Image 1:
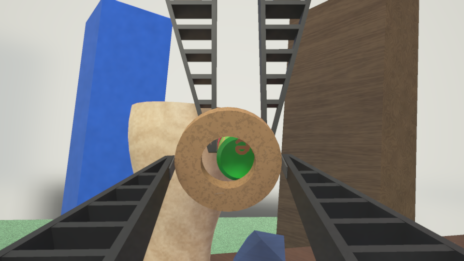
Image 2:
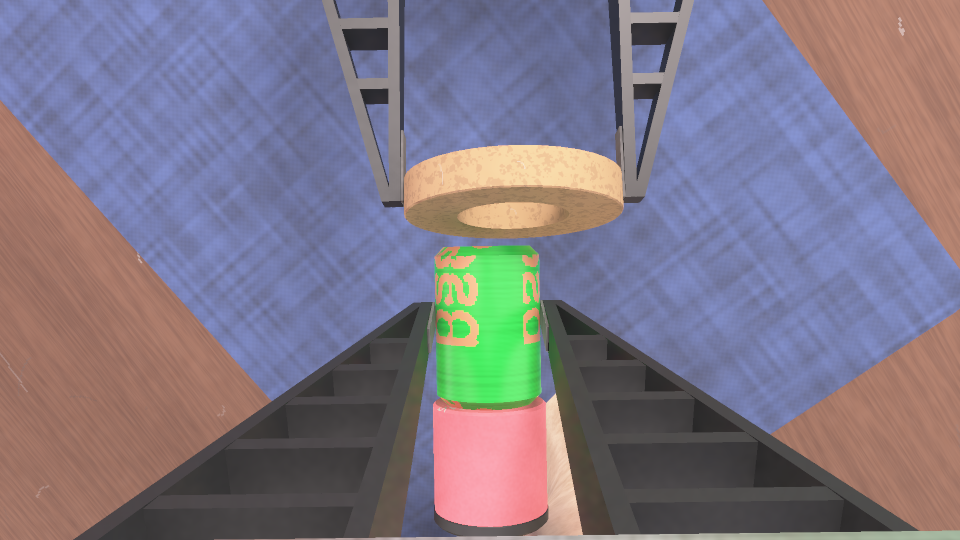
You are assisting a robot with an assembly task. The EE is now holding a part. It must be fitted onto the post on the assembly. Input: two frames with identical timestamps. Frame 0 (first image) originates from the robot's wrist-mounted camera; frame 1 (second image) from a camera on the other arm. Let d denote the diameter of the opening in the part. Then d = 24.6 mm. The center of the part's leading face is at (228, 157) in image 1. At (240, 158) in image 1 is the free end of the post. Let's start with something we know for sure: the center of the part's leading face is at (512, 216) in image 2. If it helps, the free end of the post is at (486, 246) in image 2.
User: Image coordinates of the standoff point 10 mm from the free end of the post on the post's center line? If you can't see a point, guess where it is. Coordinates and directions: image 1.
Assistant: (241, 162)
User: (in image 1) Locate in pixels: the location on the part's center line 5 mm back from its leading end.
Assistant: (228, 160)
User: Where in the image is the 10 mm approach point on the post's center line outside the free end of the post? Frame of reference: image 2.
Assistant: (485, 201)
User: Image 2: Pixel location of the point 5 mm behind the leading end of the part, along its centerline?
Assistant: (512, 194)
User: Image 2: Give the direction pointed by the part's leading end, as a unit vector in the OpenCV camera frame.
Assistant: [0.02, 0.99, -0.15]
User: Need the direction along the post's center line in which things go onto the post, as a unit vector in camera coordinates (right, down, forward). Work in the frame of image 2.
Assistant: [0.02, 1.00, 0.03]
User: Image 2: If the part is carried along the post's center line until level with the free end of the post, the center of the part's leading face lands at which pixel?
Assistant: (513, 245)
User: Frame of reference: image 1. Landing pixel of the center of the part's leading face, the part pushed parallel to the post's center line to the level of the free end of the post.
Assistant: (228, 155)
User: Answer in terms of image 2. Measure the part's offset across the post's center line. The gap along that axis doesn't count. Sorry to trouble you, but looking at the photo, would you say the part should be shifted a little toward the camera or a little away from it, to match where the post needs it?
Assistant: away
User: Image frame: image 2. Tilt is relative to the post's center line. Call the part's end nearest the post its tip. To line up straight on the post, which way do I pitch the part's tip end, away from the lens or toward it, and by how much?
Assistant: Away from the lens, 10.4°
